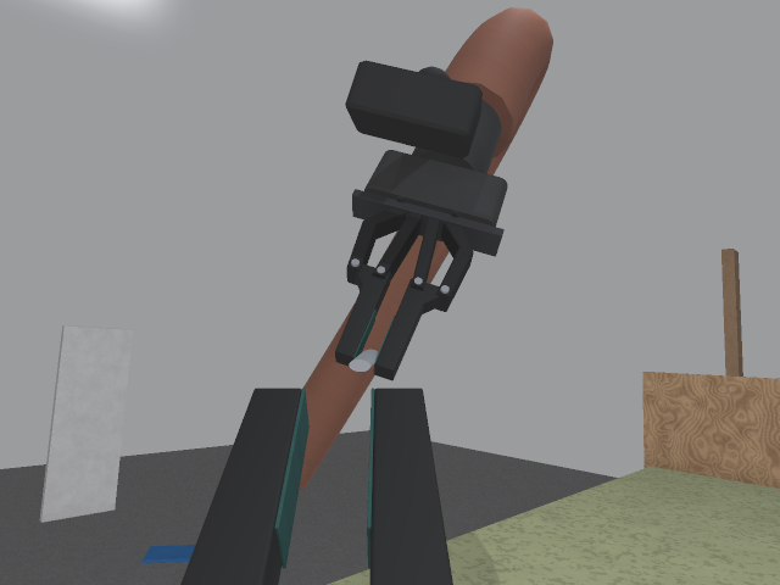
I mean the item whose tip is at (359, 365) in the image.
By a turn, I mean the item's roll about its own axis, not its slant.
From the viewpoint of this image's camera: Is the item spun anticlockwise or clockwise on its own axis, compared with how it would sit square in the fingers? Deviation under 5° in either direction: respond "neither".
anticlockwise
